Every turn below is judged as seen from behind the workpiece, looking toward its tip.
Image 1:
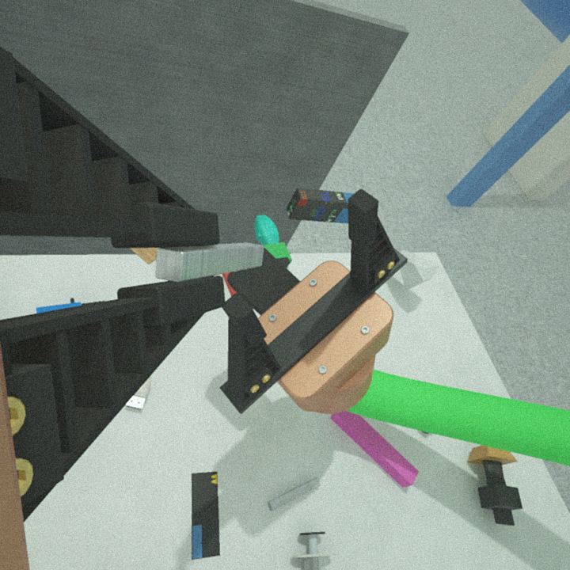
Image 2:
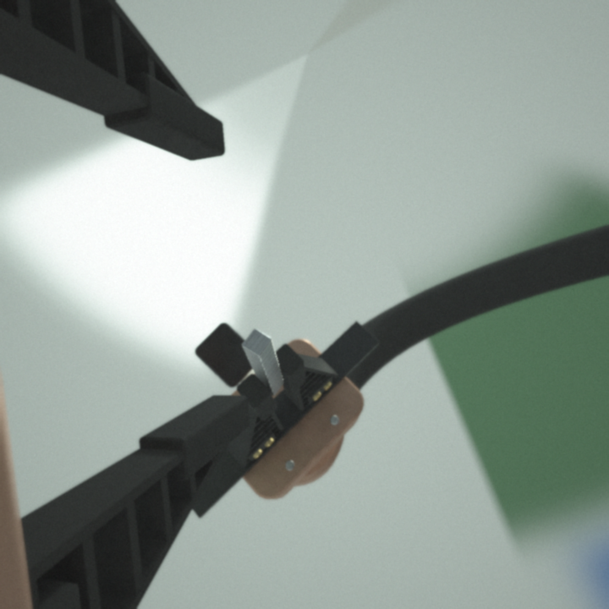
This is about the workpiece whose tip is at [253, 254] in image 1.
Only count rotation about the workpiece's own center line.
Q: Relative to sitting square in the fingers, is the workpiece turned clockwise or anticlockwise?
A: Clockwise
